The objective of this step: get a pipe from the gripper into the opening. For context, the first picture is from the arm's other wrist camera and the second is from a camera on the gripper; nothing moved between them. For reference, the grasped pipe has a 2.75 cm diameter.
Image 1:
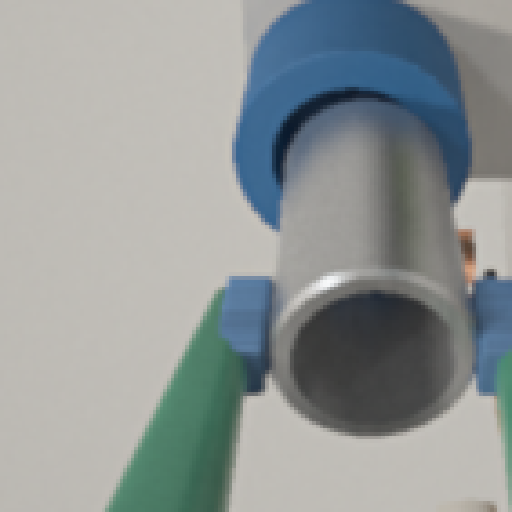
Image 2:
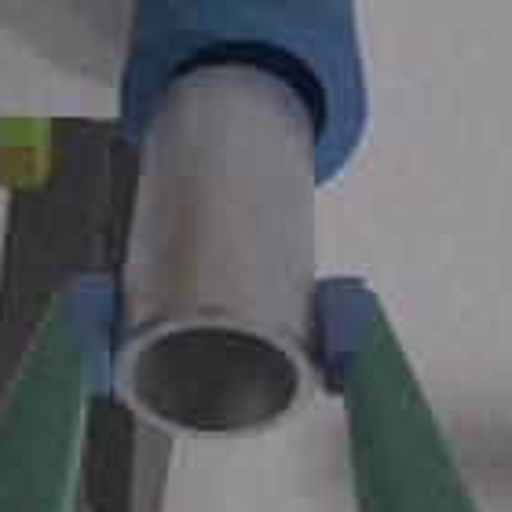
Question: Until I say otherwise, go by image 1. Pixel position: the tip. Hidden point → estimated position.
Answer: x=365, y=172
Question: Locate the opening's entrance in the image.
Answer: x=353, y=160
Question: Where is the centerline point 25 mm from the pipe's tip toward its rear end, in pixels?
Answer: x=368, y=249
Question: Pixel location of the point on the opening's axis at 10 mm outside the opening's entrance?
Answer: x=352, y=190
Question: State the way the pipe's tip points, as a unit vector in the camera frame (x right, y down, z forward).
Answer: [-0.06, -0.45, 0.89]
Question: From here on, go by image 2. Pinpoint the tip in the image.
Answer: x=230, y=132
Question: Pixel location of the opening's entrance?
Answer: x=242, y=112
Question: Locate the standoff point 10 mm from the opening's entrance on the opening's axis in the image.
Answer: x=242, y=147
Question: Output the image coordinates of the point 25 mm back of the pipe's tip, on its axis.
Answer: x=223, y=237
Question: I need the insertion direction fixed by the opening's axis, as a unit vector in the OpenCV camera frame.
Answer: [0.00, -0.59, 0.81]
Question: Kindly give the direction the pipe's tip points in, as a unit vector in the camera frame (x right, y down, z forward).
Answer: [0.02, -0.64, 0.77]
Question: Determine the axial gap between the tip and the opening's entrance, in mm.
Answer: 5.0
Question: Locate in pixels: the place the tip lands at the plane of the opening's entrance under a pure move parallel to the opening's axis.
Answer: x=230, y=115
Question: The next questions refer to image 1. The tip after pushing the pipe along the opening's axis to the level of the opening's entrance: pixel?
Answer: x=364, y=157
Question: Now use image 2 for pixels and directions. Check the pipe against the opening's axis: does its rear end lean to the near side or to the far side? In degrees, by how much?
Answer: 3° to the far side
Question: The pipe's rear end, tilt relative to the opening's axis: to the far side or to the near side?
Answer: Far side
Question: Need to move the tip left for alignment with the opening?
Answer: No
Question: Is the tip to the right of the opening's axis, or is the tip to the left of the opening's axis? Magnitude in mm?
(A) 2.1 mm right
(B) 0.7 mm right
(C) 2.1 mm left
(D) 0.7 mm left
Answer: C
